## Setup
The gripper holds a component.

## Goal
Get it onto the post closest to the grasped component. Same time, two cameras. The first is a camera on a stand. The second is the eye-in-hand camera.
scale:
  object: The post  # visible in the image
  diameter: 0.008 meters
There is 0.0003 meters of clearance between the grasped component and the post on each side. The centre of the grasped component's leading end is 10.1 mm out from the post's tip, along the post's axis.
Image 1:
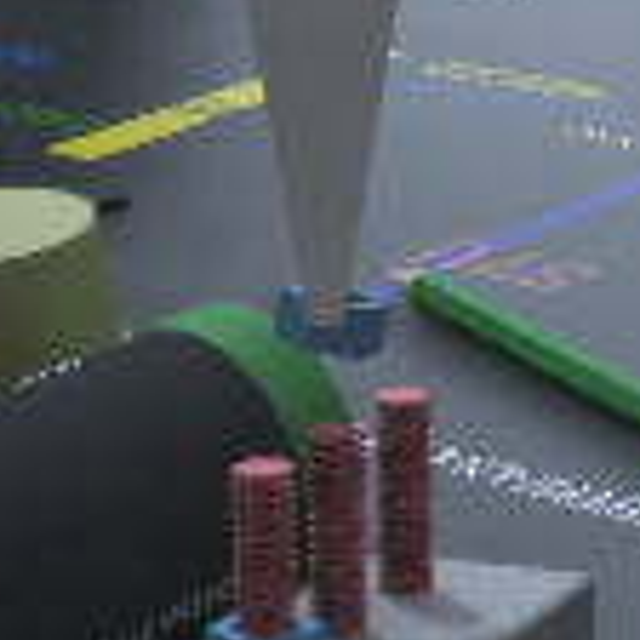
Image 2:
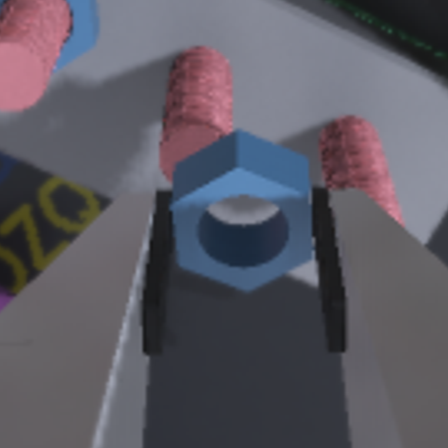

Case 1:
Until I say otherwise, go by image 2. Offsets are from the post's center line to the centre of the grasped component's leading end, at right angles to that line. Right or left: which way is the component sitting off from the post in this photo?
right
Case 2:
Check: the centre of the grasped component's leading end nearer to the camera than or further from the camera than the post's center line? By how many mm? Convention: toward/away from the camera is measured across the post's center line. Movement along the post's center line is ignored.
Nearer, 1.2 mm
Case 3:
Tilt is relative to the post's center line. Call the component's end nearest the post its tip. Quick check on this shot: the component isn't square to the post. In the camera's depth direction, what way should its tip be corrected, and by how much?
Away from the camera, 11°
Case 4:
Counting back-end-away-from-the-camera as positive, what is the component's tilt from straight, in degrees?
11 degrees
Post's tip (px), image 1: (336, 429)
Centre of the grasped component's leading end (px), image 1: (327, 345)
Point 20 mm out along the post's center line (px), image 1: (334, 277)
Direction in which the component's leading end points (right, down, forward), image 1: [-0.18, 0.98, 0.04]
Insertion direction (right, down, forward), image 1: [0.01, 1.00, 0.05]
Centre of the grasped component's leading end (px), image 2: (243, 190)
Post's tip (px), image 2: (194, 159)
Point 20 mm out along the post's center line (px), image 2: (188, 246)
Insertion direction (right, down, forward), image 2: [-0.01, -0.43, 0.90]
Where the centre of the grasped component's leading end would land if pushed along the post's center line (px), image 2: (242, 150)
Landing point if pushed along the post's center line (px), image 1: (328, 420)
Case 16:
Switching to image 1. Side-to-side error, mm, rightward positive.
-1.1 mm
